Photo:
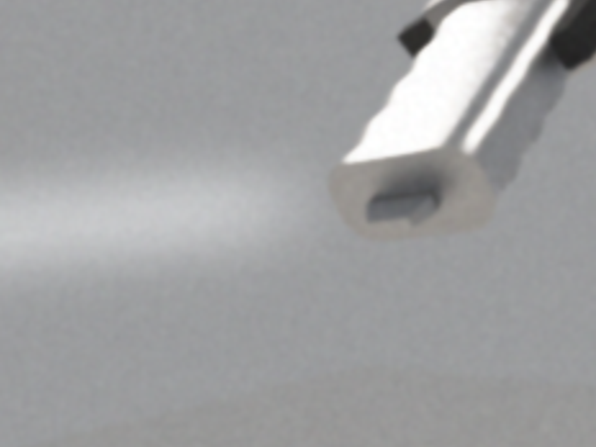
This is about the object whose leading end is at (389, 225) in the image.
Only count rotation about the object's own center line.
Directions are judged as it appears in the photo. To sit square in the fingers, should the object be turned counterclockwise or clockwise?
Counterclockwise

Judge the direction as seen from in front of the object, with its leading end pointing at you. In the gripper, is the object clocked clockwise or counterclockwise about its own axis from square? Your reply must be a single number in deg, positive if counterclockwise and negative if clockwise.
-17

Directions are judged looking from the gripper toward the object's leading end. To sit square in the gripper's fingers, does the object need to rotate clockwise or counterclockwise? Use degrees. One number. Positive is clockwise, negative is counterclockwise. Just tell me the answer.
17

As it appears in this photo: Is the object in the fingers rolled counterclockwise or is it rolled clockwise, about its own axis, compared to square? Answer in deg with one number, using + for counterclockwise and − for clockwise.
-17
